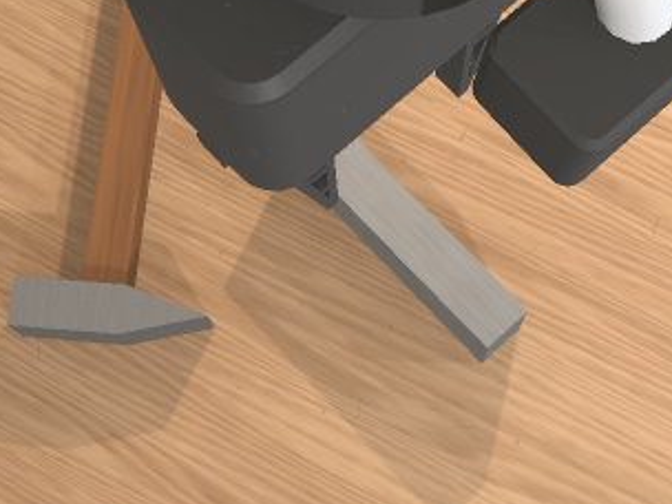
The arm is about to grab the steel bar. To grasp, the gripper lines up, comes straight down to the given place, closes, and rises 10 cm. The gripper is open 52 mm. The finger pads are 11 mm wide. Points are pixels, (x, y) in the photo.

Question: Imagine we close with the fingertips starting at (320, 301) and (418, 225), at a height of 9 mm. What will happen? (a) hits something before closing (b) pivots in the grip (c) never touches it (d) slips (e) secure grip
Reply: a
